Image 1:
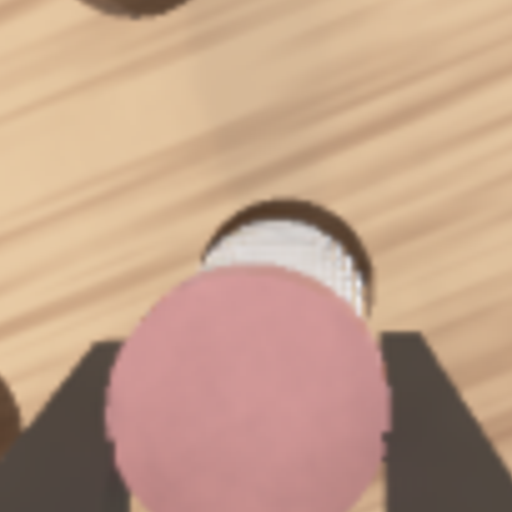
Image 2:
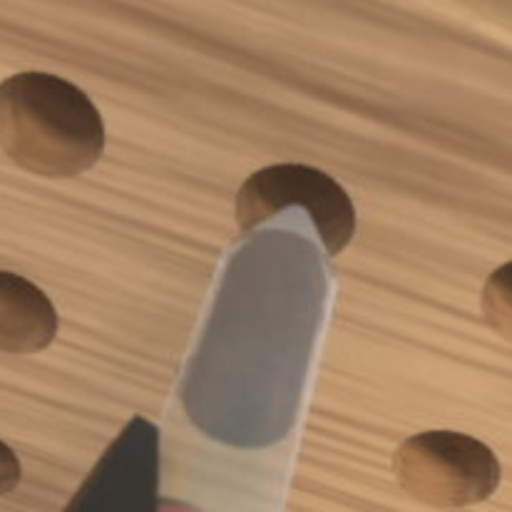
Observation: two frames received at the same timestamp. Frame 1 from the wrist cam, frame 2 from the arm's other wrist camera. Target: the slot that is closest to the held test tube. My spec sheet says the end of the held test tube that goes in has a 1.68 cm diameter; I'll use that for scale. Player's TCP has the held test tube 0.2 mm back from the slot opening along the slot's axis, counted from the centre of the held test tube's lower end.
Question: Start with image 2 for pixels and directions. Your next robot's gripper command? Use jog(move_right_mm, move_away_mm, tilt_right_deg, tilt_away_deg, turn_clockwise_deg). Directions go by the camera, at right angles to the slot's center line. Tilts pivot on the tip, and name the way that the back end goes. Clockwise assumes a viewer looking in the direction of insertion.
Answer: jog(-0.2, 0.0, 0, 0, 0)
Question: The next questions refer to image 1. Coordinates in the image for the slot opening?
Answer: (285, 287)
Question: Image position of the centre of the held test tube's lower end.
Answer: (283, 288)
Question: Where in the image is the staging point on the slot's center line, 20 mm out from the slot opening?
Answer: (279, 312)
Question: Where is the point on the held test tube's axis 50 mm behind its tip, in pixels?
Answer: (263, 362)
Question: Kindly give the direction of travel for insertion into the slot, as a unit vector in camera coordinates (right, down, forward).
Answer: [-0.06, -0.17, 0.98]
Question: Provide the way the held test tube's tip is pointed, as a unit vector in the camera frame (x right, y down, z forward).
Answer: [-0.06, -0.17, 0.98]
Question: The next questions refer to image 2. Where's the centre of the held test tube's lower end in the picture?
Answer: (295, 216)
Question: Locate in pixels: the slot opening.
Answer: (294, 215)
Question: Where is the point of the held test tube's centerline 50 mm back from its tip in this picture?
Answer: (222, 456)
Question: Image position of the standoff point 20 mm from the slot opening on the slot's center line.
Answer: (269, 298)
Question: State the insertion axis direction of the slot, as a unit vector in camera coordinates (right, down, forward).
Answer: [0.20, -0.58, 0.79]
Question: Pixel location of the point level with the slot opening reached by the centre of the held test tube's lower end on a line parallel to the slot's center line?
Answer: (296, 215)
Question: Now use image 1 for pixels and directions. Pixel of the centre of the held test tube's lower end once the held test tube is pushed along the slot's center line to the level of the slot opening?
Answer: (283, 288)
